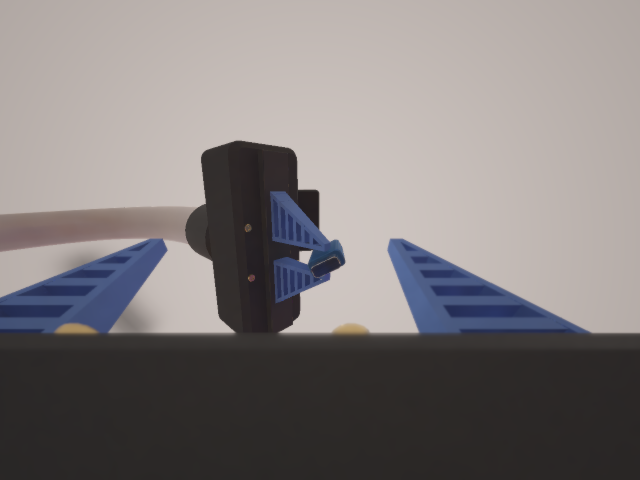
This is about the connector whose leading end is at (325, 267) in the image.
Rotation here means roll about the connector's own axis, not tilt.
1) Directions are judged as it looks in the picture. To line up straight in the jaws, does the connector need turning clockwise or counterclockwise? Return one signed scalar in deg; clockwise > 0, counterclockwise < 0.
27

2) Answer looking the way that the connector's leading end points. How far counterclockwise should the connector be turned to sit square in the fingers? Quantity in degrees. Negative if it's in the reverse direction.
27

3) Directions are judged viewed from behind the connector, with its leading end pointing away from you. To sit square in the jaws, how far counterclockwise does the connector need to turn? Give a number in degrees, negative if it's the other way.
27
